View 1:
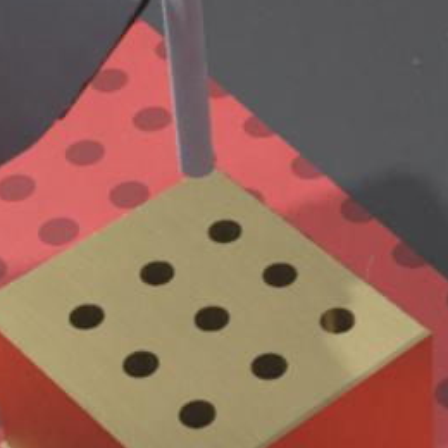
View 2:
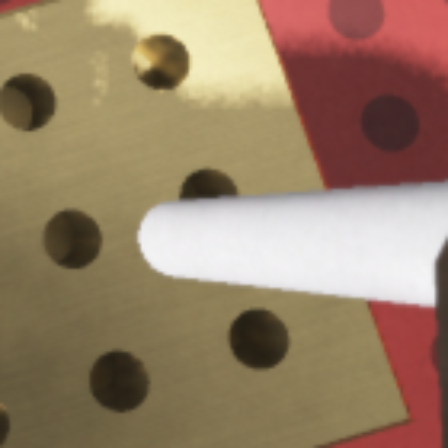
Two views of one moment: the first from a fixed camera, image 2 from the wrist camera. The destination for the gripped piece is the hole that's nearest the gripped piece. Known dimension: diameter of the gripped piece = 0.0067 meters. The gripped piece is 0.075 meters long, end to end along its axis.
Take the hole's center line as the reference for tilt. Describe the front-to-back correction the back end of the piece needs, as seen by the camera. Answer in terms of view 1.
Leaning away from the camera
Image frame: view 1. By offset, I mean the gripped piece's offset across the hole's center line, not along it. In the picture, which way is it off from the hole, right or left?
right
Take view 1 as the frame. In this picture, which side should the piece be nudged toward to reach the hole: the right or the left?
It should be nudged toward the left.
